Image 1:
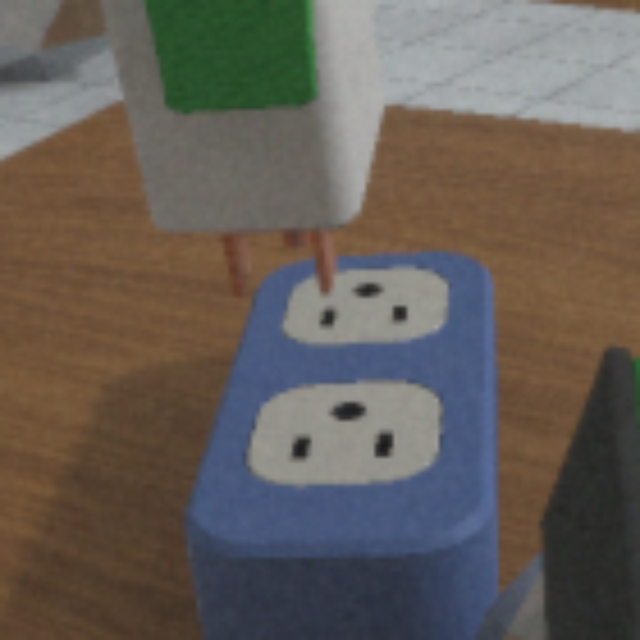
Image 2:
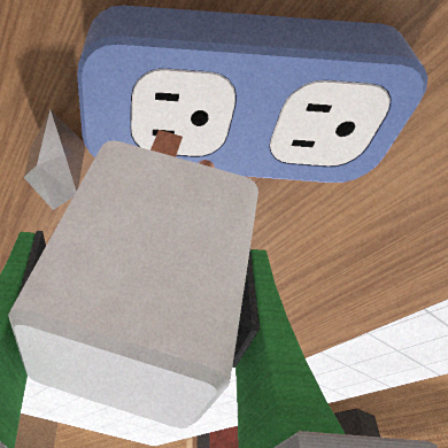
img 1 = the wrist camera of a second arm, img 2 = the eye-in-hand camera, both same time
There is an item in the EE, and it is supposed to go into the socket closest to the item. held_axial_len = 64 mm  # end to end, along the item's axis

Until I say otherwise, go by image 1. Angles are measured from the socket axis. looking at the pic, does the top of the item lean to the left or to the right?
left
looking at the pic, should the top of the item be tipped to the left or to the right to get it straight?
right
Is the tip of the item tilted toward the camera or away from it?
away
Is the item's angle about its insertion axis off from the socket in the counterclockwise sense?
No.
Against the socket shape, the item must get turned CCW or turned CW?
CCW
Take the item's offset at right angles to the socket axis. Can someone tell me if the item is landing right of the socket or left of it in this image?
It's landing left of it.
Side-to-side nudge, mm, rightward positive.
5.2 mm
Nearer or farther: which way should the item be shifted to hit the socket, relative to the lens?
Nearer
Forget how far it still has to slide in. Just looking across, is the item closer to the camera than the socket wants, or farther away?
farther away
